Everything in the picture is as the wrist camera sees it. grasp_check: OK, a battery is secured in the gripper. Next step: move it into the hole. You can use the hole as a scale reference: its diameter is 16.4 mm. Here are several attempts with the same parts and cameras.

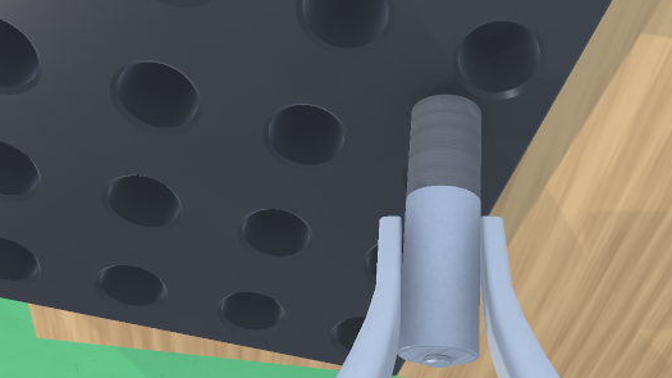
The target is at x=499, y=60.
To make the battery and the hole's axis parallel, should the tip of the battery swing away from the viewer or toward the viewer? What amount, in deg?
21° away
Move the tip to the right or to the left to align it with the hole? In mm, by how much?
11.7 mm right
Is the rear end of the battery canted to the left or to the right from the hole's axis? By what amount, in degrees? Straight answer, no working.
6° left
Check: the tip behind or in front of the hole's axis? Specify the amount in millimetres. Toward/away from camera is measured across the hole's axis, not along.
9.1 mm behind
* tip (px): x=446, y=112
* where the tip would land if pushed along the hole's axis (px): x=446, y=105
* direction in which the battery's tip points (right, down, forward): [0.05, -0.89, 0.46]
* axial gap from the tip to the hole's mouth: 2.6 mm

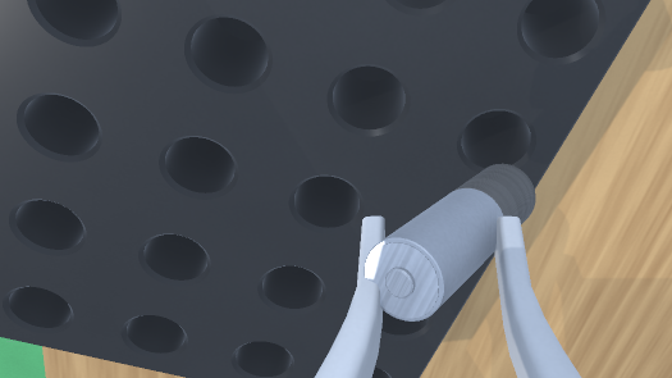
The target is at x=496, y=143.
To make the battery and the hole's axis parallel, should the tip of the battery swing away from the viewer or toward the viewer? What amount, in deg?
26° toward
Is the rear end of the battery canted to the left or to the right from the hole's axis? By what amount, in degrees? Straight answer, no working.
22° left
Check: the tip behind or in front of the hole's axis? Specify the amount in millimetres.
3.8 mm behind
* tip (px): x=504, y=194
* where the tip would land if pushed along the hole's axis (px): x=497, y=156
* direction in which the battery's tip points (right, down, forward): [0.44, -0.25, 0.86]
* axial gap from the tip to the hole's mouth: 14.8 mm

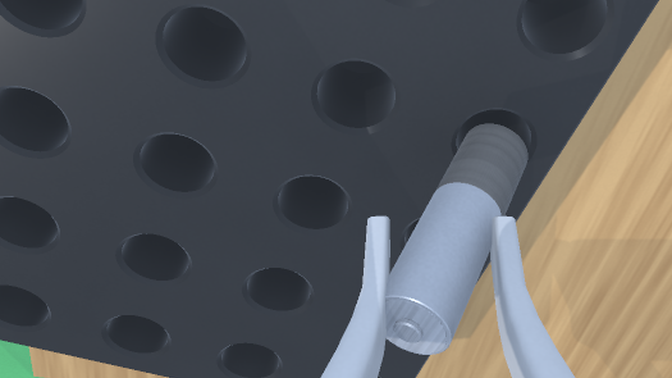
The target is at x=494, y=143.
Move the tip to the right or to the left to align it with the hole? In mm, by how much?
0.2 mm left
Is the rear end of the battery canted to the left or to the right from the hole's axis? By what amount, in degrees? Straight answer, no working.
21° left
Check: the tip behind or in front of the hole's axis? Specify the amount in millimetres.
0.1 mm in front
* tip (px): x=495, y=150
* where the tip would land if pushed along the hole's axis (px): x=494, y=143
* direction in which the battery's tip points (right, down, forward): [0.36, -0.61, 0.70]
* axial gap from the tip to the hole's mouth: 2.5 mm

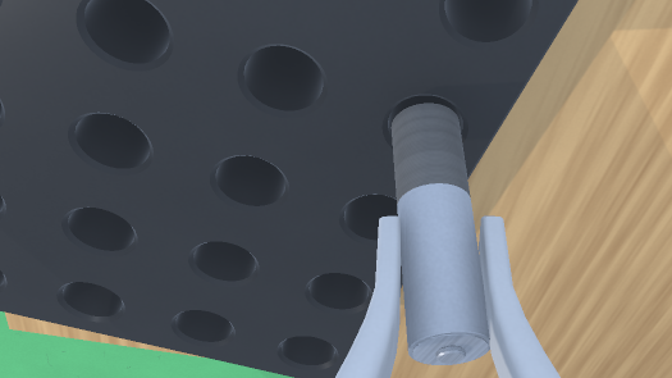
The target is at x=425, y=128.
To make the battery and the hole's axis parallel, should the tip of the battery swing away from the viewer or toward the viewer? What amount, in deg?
11° away
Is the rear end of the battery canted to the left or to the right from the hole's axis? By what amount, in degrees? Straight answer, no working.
6° right
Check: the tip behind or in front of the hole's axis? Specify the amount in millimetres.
3.4 mm in front
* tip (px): x=425, y=124
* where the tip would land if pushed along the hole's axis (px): x=425, y=116
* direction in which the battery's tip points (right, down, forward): [-0.08, -0.80, 0.59]
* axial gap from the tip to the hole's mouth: 2.7 mm

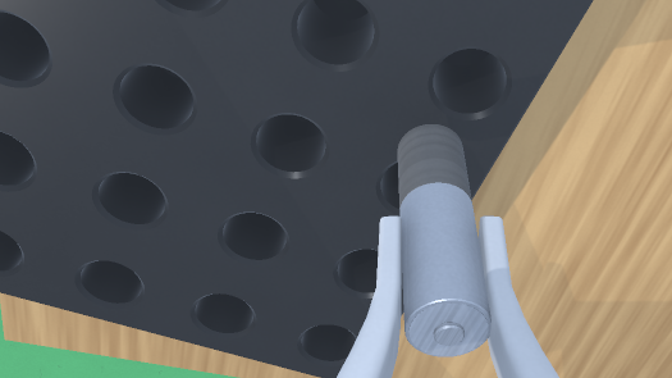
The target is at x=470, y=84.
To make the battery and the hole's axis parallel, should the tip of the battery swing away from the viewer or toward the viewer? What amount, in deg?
2° away
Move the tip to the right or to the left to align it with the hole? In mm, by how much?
9.9 mm right
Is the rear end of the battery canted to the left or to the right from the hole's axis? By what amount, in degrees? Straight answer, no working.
2° right
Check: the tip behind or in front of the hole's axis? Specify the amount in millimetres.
9.2 mm behind
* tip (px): x=430, y=150
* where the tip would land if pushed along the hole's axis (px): x=429, y=123
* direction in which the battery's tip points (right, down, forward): [-0.04, -0.61, 0.79]
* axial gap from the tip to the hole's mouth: 11.1 mm
